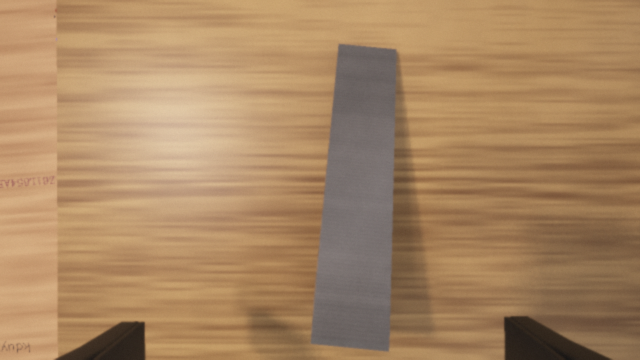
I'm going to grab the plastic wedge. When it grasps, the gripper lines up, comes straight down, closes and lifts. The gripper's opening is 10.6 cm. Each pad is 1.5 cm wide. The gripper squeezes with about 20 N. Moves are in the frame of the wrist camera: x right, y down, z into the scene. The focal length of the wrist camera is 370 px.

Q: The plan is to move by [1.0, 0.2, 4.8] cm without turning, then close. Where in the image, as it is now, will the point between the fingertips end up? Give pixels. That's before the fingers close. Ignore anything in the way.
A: [347, 299]

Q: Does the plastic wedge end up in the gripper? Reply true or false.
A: true
